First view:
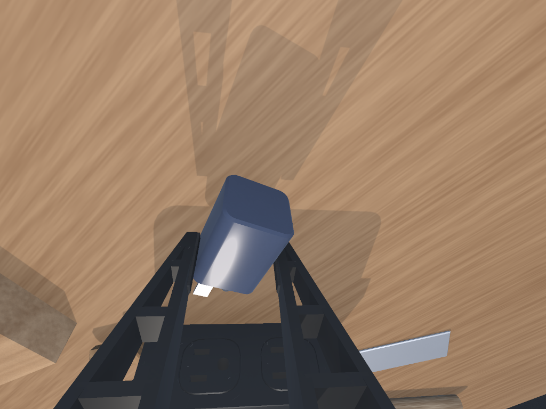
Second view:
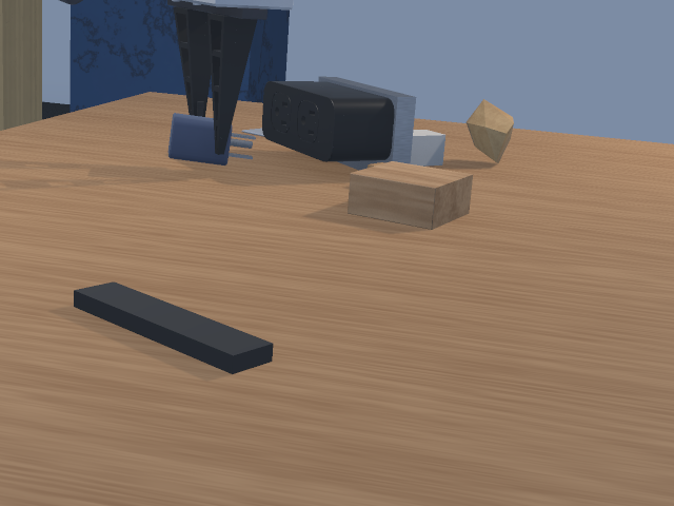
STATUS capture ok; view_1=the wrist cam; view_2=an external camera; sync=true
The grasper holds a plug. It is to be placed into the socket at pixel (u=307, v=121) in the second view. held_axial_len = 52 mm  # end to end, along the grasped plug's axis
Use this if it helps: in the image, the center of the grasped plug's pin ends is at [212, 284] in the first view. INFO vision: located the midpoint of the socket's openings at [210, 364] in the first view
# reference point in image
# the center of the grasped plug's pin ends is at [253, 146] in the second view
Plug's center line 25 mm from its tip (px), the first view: [232, 250]
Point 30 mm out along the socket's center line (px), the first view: [209, 326]
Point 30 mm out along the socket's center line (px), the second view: [266, 122]
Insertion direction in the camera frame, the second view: [0.87, -0.07, 0.50]
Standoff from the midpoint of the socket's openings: 38.4 mm
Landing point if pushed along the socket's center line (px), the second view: [305, 145]
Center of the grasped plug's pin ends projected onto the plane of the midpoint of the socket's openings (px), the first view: [214, 334]
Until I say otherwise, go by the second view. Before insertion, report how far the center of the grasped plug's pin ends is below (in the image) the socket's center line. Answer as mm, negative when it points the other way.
15.4
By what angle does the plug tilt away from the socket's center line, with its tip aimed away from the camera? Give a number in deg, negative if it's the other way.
-19
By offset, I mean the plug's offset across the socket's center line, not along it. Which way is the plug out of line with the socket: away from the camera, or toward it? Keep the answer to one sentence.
It is out of line away from the camera.
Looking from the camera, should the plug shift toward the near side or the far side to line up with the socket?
Near side
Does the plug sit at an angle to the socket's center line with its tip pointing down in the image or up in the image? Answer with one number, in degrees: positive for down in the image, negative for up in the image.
9
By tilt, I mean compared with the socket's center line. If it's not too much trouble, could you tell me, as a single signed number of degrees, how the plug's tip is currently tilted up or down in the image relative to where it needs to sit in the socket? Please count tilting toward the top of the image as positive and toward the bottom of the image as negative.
-9°
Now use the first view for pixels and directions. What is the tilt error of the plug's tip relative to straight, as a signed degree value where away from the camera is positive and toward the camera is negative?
+8°
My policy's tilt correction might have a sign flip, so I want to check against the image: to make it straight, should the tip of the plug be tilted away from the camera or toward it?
The tip should be tilted toward the camera.
